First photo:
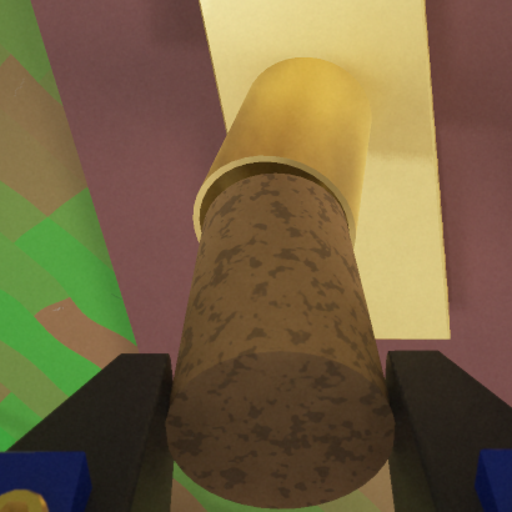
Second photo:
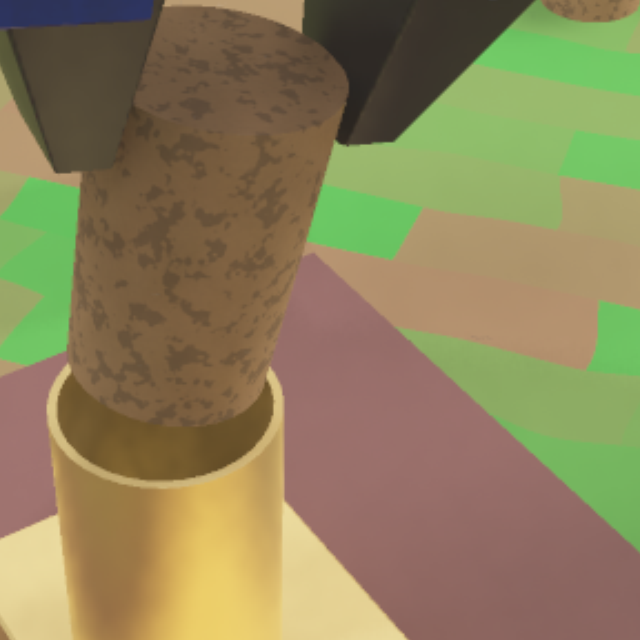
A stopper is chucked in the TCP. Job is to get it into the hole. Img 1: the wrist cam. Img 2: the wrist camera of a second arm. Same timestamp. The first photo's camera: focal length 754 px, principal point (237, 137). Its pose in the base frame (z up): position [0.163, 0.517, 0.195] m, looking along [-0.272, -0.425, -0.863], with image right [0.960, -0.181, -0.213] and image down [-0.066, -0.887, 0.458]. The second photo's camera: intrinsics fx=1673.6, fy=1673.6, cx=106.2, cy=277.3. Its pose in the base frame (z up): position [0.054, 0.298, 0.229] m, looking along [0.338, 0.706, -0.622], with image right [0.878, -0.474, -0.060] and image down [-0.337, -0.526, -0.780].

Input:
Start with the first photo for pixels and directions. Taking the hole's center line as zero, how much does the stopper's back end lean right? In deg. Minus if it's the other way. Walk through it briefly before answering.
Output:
Tip at (274, 234)
30 mm back along its center line: (277, 357)
If it were straight, that would be at (239, 351)
The difference has a component of 38.0 px right
At about 6.9 px/mm, that's 38.0 / 6.9 = 5.5 mm
Its back end leans asin(5.5 / 30) = 11° that way, so its tip points left
Answer: 11
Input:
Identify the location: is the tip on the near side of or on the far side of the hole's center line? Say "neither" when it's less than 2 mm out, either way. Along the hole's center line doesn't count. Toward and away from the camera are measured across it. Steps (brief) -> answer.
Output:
The first photo: tip at (274, 234), hole at (272, 228)
The second photo: tip at (166, 359), hole at (164, 402)
Let g be the gap along the axis, d the offset away from the first photo's camera, and s the offset to the right in the first photo
s ≈ 0.7 mm
In the first photo it looks 1.1 mm out along the axis: 0.58 g + 0.81 d = 1.1
In the second photo it looks 5.6 mm out along the axis: 0.73 g - 0.68 d + 0.06 s = 5.6
Solving: g = 5.3 mm, d = -2.5 mm
Answer: Near side
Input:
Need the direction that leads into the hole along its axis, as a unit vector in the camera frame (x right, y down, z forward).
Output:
[0.21, -0.46, 0.86]
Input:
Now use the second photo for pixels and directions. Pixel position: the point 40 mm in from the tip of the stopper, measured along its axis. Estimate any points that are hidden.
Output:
(215, 94)
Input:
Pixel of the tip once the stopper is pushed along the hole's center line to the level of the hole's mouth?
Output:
(168, 389)
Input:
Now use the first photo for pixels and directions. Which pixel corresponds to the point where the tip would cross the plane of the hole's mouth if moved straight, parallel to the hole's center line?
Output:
(279, 218)
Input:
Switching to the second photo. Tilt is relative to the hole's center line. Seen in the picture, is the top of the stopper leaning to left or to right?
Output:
right
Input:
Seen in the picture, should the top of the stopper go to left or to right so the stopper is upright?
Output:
left
